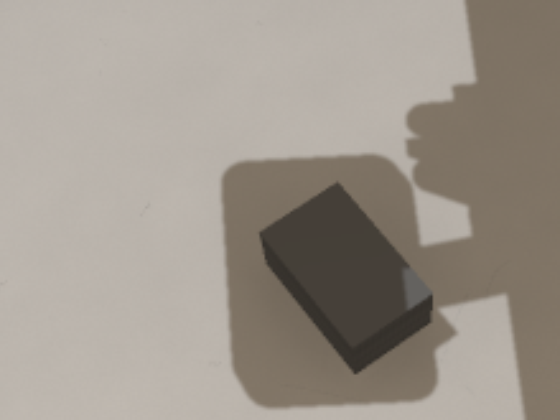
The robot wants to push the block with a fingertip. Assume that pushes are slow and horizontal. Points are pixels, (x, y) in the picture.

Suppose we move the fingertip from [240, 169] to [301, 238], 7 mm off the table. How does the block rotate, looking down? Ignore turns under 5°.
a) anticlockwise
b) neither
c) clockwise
b
